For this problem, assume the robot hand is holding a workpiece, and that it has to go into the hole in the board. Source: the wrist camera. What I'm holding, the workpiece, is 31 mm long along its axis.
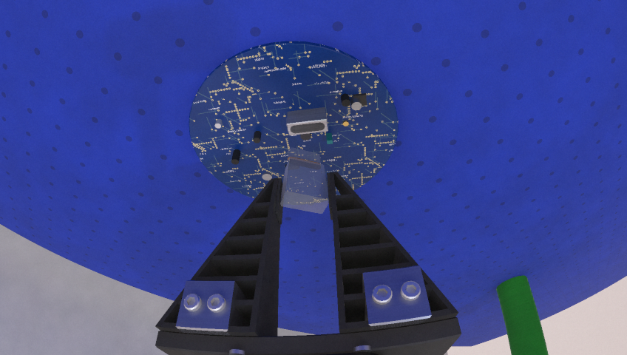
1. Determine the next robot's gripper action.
Turn the workpiece 26 degrees counterclockwise, as seen from its tail end. Move the workpiece 1.7 mm right. Then slide it straight in.

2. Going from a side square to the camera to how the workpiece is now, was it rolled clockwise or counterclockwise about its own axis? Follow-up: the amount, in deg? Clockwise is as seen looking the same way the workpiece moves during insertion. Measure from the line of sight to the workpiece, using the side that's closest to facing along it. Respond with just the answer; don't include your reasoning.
clockwise, 18 degrees

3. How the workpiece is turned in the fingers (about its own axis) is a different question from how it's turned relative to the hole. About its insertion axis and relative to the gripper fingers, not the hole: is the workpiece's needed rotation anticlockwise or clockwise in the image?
anticlockwise

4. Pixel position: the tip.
(304, 152)

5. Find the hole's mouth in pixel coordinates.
(307, 127)

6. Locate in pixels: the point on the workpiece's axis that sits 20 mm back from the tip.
(304, 183)

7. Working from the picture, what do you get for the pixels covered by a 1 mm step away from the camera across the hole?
1.5

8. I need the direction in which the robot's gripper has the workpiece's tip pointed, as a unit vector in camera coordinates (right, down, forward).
[-0.03, -0.74, 0.68]

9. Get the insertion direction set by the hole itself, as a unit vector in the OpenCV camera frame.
[-0.03, -0.75, 0.66]

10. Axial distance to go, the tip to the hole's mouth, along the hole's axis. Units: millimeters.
18.3 mm

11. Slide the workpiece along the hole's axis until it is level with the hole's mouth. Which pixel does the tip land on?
(304, 128)

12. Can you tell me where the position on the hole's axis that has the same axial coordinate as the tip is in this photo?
(307, 152)

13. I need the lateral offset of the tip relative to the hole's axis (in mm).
1.8 mm
